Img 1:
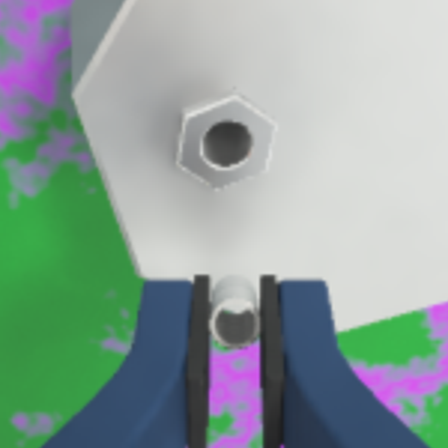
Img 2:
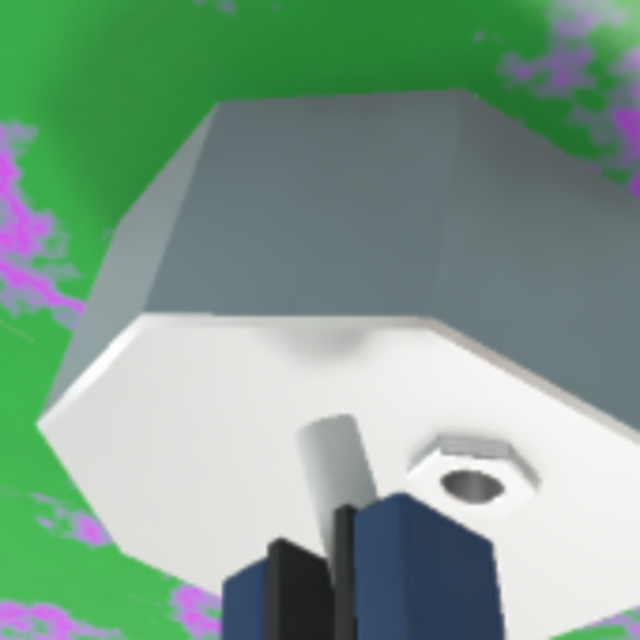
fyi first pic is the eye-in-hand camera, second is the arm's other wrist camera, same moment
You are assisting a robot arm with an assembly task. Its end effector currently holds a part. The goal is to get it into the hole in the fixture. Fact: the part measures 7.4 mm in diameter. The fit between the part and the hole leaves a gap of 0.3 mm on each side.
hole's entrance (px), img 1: (227, 145)
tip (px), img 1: (234, 296)
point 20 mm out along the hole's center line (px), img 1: (249, 214)
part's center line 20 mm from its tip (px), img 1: (235, 320)
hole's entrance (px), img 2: (472, 487)
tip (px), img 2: (325, 427)
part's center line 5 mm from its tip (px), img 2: (337, 469)
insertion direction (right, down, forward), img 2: [0.19, -0.70, 0.69]
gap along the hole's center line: 6 mm
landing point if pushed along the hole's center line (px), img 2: (333, 386)
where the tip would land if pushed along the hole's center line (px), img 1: (229, 276)
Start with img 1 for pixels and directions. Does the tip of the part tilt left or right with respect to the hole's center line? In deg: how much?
right, 1°
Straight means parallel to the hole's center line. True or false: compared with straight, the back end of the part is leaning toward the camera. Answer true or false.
true
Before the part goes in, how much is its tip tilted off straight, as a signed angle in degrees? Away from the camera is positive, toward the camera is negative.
+29°
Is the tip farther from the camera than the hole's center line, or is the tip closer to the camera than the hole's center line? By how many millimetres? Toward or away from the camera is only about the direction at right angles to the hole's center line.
farther, 25 mm
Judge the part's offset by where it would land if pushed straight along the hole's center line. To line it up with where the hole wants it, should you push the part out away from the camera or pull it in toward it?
Pull in
